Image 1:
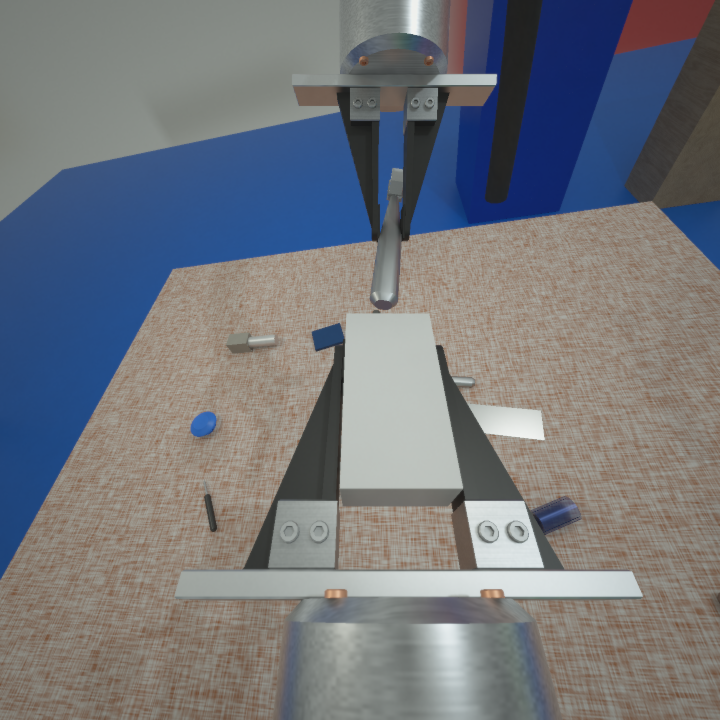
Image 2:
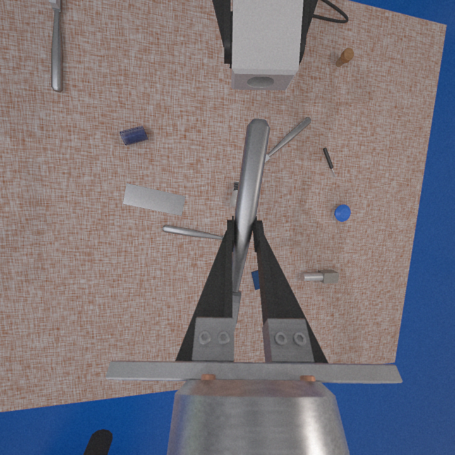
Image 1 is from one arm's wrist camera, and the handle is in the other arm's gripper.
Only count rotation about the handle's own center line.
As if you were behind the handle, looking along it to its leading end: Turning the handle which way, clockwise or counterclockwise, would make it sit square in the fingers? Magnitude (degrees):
6° clockwise
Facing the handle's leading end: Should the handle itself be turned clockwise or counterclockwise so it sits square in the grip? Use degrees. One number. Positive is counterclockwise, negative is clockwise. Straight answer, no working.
+6
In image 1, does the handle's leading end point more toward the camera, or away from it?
toward
